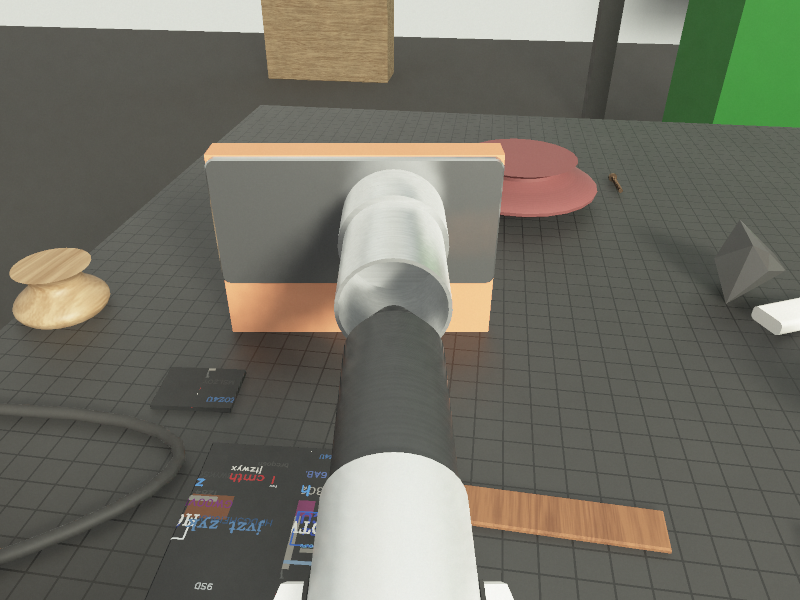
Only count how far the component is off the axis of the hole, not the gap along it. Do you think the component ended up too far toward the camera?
No

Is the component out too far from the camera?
Yes

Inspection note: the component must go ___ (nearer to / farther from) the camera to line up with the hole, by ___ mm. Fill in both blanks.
Nearer to, 1.5 mm
